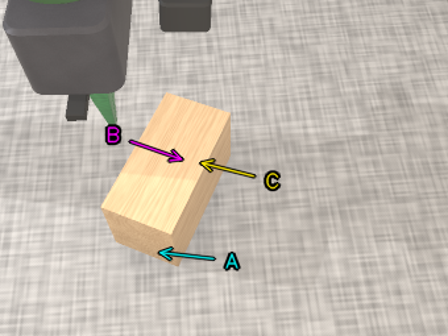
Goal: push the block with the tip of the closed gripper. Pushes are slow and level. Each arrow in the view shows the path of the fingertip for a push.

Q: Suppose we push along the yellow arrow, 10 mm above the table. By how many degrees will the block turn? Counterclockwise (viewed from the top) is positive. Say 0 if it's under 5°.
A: 20
